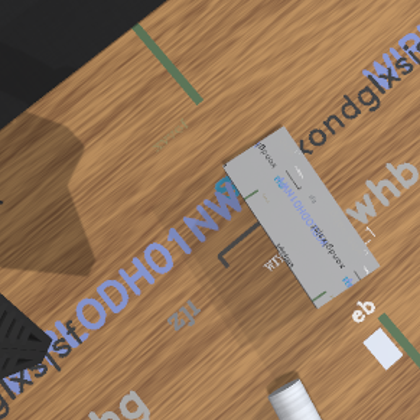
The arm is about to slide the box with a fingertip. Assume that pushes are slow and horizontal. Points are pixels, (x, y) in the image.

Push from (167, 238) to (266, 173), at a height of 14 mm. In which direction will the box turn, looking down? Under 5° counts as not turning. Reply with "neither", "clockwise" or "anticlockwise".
clockwise
